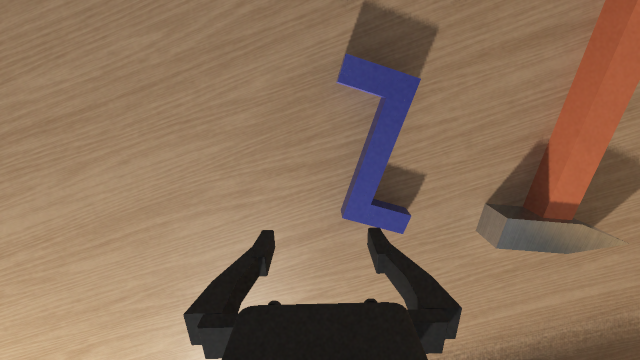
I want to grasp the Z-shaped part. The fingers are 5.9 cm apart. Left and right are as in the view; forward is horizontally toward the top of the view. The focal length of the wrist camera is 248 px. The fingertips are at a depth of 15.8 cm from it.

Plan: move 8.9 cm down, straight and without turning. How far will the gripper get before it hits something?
About 5.6 cm

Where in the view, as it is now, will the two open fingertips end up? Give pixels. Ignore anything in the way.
[289, 188] and [350, 186]
